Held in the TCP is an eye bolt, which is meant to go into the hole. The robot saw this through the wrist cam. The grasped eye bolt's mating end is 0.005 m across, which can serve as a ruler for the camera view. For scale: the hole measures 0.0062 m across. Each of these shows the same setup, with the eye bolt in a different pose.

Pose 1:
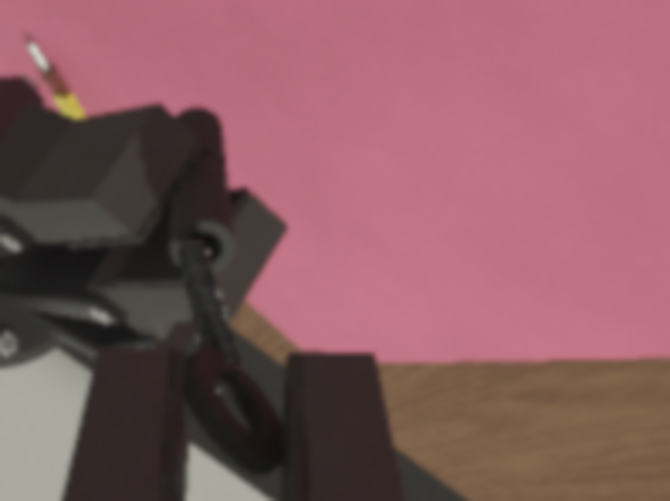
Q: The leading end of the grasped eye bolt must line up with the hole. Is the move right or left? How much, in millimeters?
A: right, 2 mm
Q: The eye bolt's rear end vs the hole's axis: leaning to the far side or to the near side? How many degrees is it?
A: far side, 3°
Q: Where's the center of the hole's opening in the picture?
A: x=202, y=248
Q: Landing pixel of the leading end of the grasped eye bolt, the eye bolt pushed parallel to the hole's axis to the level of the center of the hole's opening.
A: x=191, y=242
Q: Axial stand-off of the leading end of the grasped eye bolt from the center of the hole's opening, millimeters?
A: 3 mm

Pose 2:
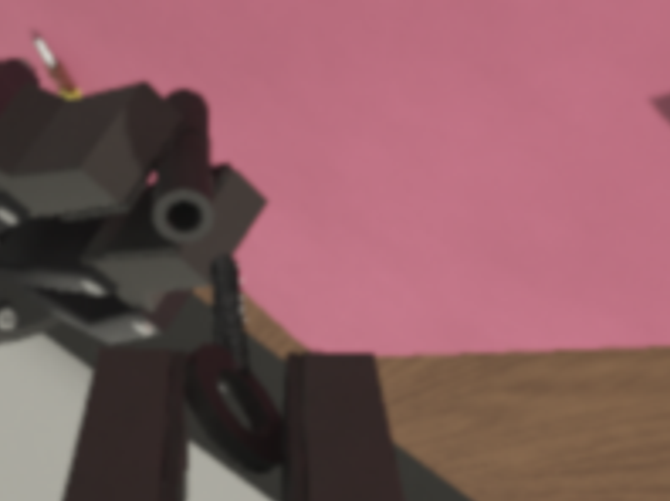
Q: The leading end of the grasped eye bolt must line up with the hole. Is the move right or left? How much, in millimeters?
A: left, 7 mm
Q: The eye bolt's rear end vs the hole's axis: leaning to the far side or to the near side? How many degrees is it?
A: near side, 2°
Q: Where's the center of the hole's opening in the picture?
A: x=183, y=216
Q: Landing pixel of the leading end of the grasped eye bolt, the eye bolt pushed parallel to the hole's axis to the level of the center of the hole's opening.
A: x=222, y=218
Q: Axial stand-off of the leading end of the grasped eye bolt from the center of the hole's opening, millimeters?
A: 15 mm

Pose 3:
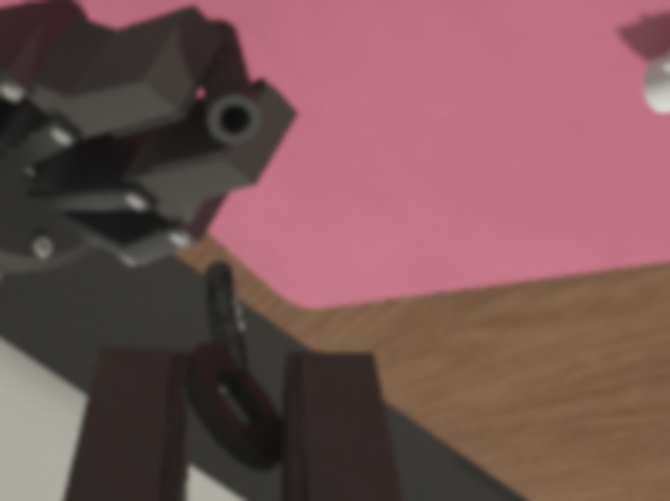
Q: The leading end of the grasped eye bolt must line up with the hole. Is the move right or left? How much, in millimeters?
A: right, 8 mm
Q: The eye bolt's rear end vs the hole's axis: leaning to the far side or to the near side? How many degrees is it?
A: near side, 5°
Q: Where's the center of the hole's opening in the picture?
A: x=234, y=119
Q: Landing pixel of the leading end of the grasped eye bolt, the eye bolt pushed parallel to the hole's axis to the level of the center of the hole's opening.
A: x=197, y=134
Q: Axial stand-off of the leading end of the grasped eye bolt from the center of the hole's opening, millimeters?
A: 50 mm

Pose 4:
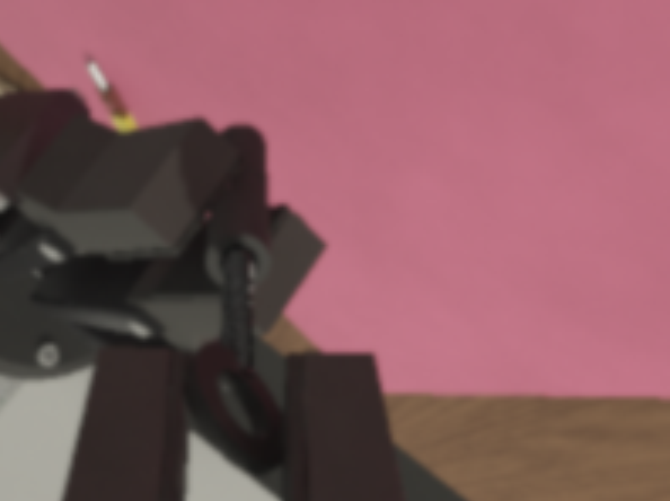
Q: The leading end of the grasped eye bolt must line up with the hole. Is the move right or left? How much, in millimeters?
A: 0 mm
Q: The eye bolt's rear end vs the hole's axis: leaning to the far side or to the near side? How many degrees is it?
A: 0°
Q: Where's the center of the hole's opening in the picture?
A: x=238, y=262
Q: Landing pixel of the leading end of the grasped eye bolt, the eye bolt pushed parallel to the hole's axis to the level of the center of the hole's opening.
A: x=238, y=262
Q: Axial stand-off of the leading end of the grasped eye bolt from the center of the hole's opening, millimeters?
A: 0 mm

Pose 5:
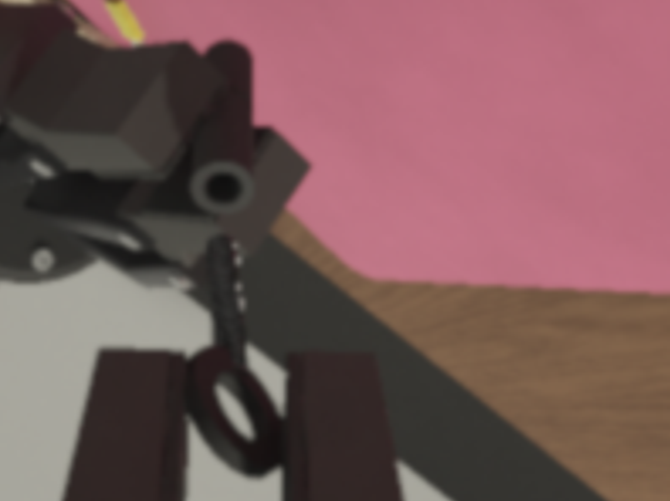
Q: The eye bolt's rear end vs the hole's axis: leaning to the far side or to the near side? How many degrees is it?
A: near side, 1°
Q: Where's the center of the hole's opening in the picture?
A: x=222, y=188
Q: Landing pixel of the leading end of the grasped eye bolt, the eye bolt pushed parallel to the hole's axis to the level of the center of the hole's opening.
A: x=222, y=202
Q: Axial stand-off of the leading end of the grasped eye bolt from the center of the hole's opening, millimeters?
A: 12 mm

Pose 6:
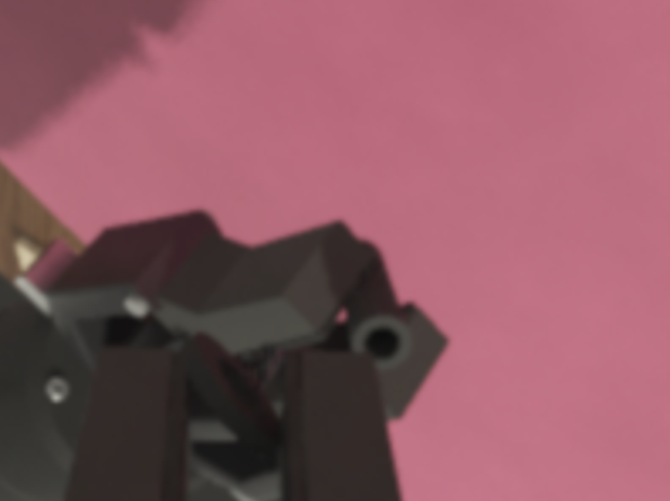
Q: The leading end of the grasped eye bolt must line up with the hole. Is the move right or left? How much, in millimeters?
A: right, 20 mm
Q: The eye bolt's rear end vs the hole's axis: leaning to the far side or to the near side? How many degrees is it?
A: near side, 19°
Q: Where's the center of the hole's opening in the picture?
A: x=382, y=343
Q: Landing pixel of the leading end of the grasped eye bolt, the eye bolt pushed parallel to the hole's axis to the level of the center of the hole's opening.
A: x=266, y=334
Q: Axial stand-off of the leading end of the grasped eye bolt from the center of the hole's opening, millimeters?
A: 10 mm

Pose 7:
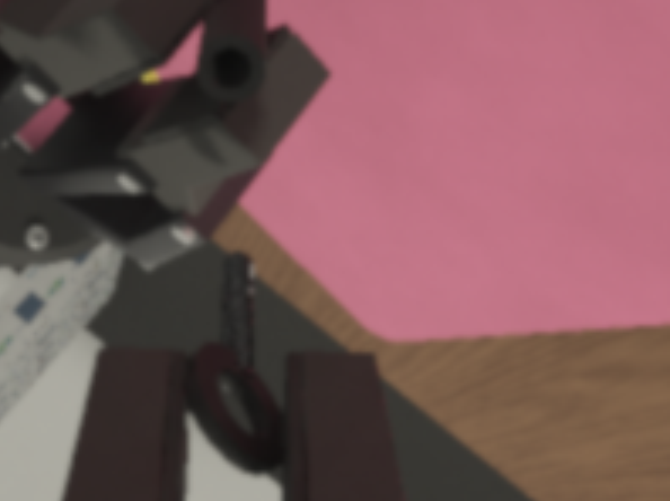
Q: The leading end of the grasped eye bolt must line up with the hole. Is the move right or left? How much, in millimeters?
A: left, 3 mm
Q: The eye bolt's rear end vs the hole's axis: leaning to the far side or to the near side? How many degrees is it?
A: 0°
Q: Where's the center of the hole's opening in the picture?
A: x=230, y=69
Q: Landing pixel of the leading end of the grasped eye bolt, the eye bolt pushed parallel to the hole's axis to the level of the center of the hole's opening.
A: x=238, y=253
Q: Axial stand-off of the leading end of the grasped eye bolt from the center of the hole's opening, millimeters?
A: 3 mm
